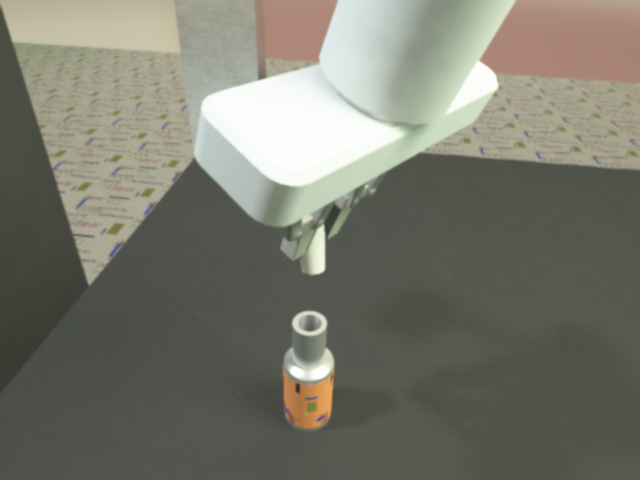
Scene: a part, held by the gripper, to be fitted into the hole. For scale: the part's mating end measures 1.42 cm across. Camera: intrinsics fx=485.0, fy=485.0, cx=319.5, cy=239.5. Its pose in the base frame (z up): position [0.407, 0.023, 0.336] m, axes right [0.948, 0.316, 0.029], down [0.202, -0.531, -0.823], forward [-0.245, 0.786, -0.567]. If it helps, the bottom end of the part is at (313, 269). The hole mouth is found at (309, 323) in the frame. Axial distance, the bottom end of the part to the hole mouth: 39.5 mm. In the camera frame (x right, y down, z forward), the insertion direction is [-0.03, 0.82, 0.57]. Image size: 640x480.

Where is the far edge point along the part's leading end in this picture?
(313, 264)
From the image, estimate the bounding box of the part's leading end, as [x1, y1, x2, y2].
[302, 264, 324, 274]
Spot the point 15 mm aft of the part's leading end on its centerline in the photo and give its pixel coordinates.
(311, 244)
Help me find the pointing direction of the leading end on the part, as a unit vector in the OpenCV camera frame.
[0.06, 0.92, 0.39]
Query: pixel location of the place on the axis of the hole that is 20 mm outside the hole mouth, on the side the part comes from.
(310, 297)
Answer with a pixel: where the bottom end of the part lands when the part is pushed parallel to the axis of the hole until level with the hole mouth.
(311, 321)
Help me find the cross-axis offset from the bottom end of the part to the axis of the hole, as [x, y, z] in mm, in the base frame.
[-0.7, -2.1, 0.0]
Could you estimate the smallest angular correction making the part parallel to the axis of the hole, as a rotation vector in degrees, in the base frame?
[9, 8, 0]
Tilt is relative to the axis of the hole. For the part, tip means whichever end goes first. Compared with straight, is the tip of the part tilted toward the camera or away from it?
The tip is tilted 11.5° toward the camera.
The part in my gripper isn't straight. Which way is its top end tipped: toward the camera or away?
Away from the camera.
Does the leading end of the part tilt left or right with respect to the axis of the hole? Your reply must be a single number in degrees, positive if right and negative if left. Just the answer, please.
5.1
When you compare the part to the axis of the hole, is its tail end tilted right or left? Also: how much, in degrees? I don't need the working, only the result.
left, 5.1 degrees
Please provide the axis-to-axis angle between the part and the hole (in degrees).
12.5 degrees
